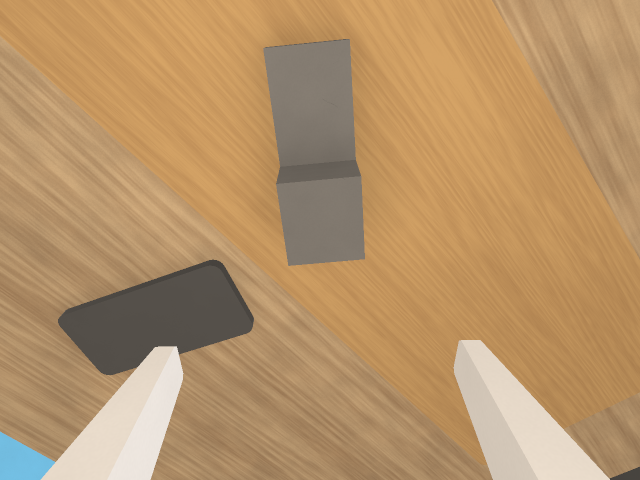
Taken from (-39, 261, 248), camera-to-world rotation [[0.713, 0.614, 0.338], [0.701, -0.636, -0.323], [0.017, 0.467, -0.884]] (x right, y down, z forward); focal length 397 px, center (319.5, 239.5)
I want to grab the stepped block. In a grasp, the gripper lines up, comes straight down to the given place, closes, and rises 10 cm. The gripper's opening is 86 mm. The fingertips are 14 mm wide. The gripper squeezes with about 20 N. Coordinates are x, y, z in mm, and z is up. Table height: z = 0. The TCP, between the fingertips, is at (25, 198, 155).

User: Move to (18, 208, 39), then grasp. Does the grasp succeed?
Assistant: Yes.

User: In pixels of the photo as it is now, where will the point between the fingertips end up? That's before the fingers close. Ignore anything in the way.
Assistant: (319, 188)

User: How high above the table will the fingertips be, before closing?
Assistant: 39 mm

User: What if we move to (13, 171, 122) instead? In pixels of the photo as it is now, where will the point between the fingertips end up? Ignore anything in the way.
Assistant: (249, 316)

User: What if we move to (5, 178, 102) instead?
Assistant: (252, 268)

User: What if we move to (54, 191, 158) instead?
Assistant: (366, 418)

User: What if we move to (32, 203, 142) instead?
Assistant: (343, 332)

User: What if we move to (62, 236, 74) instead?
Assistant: (424, 235)

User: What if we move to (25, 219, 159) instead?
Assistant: (369, 327)

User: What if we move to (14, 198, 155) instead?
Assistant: (293, 339)

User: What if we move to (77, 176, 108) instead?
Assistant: (364, 367)
